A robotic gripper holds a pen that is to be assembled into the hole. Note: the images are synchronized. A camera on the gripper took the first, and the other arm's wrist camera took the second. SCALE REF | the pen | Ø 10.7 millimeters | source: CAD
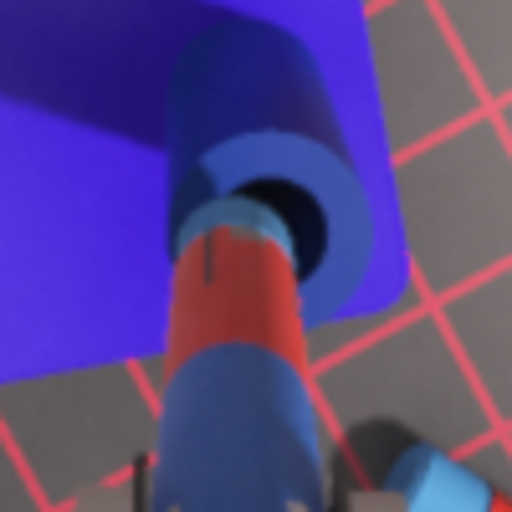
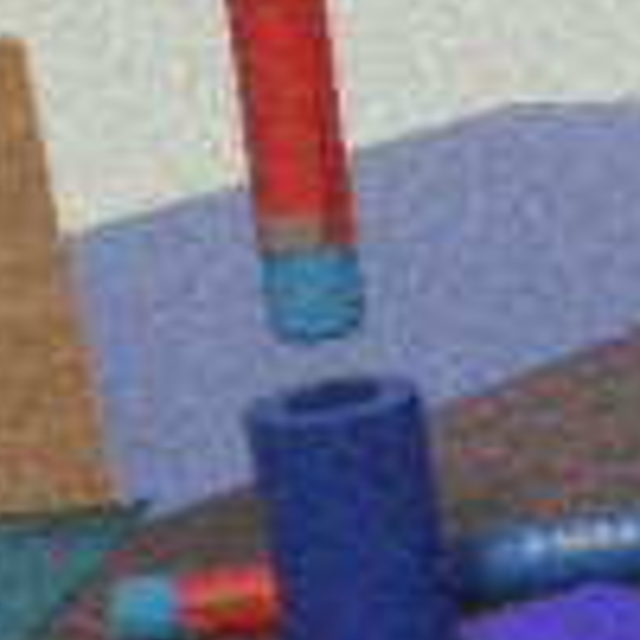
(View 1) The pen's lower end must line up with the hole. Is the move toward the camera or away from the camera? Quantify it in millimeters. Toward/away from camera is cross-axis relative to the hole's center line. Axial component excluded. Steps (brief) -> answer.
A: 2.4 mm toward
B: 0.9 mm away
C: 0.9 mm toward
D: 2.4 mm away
View 1: leading end at (233, 252), hole at (269, 234)
View 2: leading end at (318, 334), hole at (332, 398)
Let g be the gap along the axis, d the offset away from view 1's camera, and s the offset to the right in view 1
s ≈ -3.6 mm
In view 1 it looks 1.0 mm out along the axis: 0.31 g + 0.95 d + 0.03 s = 1.0
In view 2 it looks 7.1 mm out along the axis: 0.97 g - 0.08 d - 0.23 s = 7.1
Solving: g = 6.4 mm, d = -0.9 mm
Answer: B

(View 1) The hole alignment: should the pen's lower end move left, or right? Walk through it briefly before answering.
Leading end at (233, 252), hole at (269, 234)
Gap along the axis ≈ 6.4 mm
Pushed straight in, it lands at (231, 230)
Its miss has a component of 37.8 px left
Scale that way ≈ 10.47 px/mm
Offset = 37.8 / 10.47 = 3.6 mm
Answer: right

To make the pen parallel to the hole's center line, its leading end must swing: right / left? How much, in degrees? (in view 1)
left, 1°

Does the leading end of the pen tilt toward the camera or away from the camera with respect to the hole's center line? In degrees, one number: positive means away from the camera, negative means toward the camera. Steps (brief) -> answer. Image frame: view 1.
If it were straight, the pen would be seen about 19° from end-on
It's seen about 16° from end-on
Its tail end leans 19 - 16 = 3° toward the camera, so its leading end points away from the camera
Answer: 3

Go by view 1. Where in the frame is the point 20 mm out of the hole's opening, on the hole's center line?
(282, 311)

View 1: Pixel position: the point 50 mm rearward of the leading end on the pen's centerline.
(237, 476)

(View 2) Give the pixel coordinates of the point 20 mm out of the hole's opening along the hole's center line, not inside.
(301, 219)

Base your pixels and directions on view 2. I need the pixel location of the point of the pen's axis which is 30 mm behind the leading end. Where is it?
(283, 61)

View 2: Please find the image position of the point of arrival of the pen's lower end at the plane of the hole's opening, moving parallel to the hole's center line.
(328, 390)
